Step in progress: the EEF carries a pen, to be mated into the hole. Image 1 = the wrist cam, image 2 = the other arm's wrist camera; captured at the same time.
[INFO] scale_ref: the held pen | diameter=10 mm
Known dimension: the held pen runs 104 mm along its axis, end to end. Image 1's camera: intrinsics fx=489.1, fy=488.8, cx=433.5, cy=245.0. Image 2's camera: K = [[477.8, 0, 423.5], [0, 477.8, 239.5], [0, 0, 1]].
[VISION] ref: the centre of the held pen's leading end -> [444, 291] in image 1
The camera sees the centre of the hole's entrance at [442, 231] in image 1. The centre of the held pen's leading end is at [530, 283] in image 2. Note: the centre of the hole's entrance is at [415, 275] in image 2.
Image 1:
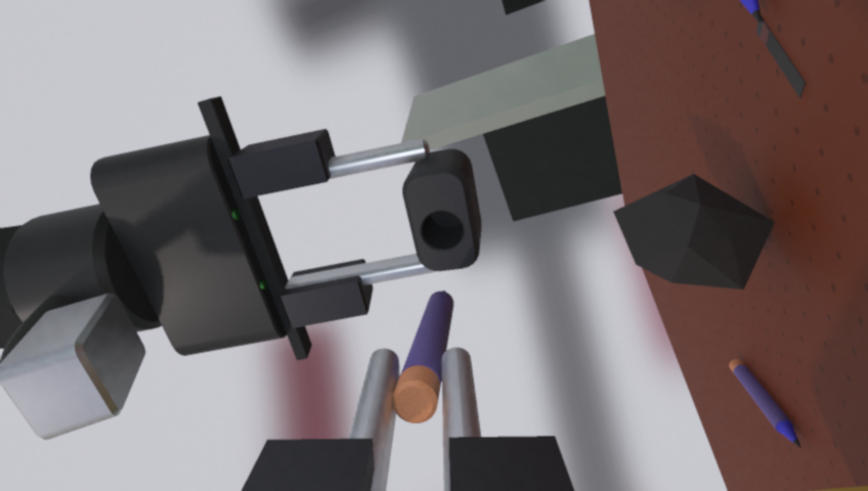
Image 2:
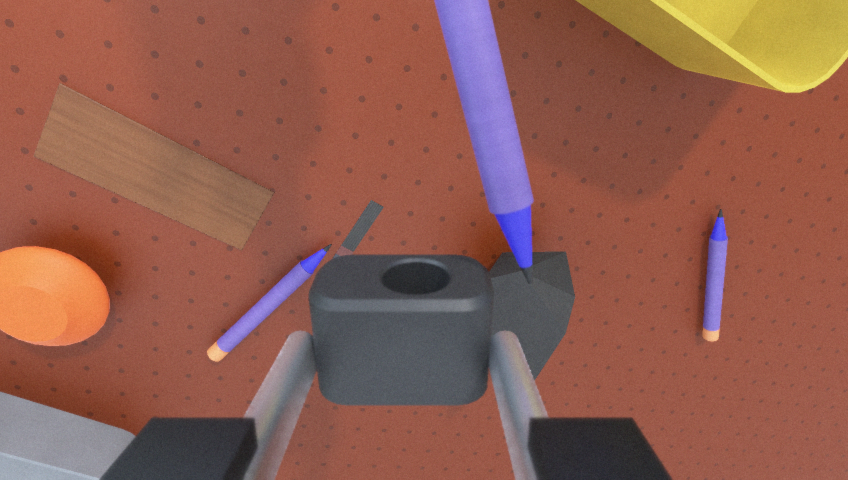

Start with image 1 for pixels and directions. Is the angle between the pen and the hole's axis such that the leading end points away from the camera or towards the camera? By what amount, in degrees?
17 degrees away

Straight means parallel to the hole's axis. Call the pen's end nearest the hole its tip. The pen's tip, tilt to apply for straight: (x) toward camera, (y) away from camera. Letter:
x

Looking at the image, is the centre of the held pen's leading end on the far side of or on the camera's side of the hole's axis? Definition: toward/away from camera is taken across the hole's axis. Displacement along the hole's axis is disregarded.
far side

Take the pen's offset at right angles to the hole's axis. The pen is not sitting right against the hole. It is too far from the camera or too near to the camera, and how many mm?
Too far from the camera, by 27.0 mm.

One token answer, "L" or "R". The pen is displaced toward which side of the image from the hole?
R

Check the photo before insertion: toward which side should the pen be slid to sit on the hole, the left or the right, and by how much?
The left, 6.2 mm
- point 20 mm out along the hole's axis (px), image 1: [436, 253]
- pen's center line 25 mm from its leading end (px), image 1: [440, 306]
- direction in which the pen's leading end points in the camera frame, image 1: [0.08, -0.14, 0.99]
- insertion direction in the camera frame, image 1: [0.12, -0.43, 0.89]
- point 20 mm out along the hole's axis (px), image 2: [415, 199]
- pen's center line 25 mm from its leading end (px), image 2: [506, 184]
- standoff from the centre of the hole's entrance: 0.3 mm
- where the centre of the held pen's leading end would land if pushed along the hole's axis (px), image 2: [530, 284]
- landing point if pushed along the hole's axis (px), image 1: [444, 290]
